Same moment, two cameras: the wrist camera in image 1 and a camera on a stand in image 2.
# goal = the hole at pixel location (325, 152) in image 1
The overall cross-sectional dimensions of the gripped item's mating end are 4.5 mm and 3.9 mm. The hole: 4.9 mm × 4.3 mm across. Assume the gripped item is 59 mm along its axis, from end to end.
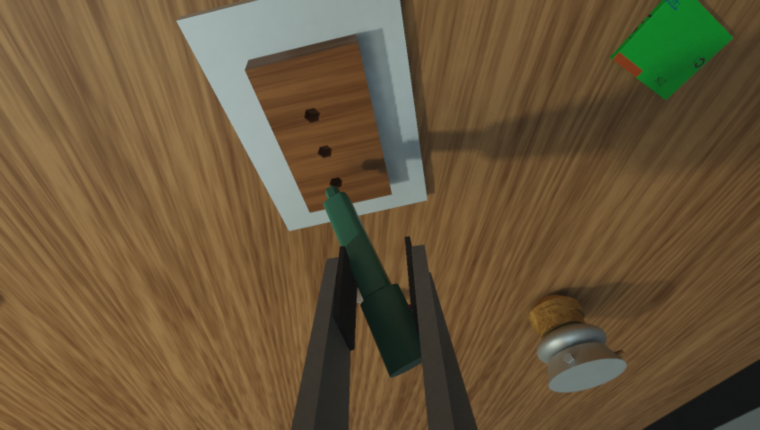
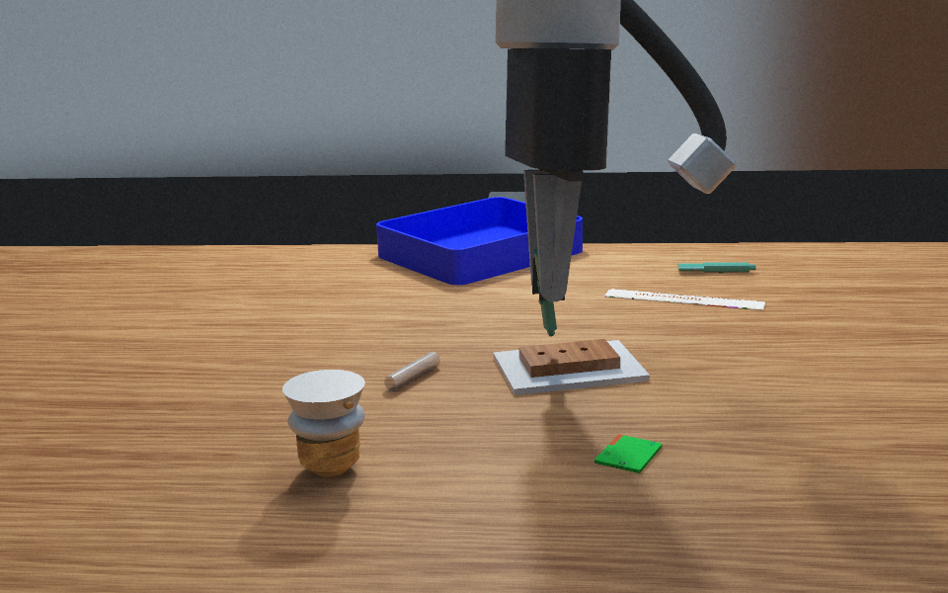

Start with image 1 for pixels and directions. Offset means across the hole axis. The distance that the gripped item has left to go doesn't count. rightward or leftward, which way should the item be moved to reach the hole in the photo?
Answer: leftward

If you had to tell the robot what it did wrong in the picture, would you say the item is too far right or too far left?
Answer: I'd say it's too far right.

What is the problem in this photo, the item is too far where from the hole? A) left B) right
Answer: B

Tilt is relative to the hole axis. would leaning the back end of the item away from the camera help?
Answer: no

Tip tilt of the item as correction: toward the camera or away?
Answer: As correction, the tip should be tilted 6° away from the camera.

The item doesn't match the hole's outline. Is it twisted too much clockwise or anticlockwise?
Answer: anticlockwise

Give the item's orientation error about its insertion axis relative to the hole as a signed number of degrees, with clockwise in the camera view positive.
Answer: -14°

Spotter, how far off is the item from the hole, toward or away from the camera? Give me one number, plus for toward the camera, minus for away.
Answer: -7 mm

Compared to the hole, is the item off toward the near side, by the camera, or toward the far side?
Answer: Toward the far side, 7 mm.

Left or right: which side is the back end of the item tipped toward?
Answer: Right

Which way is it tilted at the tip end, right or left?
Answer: left

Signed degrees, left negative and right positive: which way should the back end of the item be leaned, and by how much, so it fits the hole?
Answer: -16°
